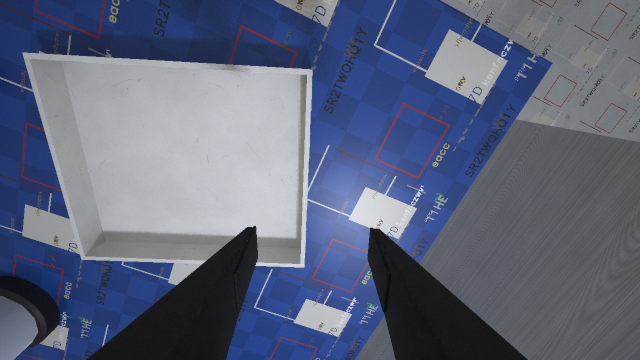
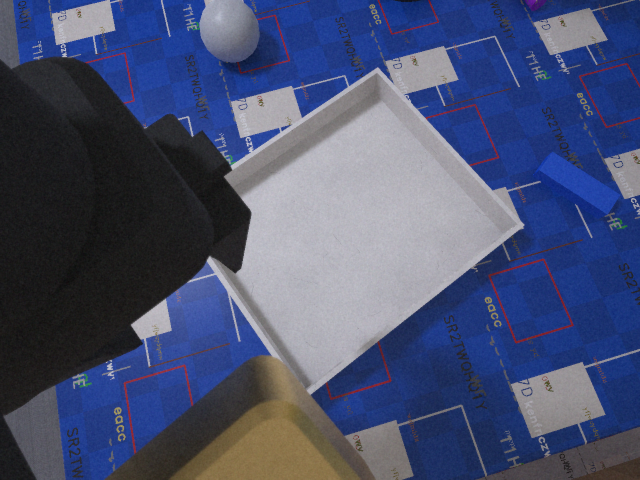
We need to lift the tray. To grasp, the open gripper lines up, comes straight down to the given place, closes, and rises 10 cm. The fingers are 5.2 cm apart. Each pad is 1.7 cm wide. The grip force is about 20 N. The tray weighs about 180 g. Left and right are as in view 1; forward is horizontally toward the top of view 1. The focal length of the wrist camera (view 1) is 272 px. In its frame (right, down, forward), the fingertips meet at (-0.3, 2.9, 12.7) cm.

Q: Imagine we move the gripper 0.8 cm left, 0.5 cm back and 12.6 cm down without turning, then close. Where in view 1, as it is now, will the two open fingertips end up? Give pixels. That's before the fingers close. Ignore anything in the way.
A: (277, 170) and (334, 171)

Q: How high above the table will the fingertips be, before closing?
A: 1.7 cm

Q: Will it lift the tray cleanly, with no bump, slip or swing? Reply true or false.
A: true

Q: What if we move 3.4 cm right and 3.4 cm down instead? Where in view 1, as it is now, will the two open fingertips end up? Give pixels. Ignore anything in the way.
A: (326, 209) and (415, 210)

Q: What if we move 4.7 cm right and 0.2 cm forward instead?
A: (358, 236) and (468, 238)

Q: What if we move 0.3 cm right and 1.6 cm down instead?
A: (268, 224) and (368, 225)

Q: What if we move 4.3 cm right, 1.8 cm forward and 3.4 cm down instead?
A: (344, 181) and (436, 182)
